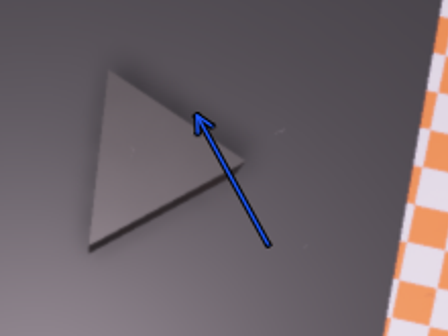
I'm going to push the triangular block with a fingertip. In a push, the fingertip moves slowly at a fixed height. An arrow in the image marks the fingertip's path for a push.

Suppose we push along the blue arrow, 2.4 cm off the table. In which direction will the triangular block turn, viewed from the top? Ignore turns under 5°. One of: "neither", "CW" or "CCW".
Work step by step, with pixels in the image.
The push goes from (268, 245) to (197, 115).
In the image, it goes mostly up.
The center of mass is at (145, 165).
The push's line passes right of the center of mass.
Pushing up, right of the center of mass, turns it counterclockwise.
Answer: CCW
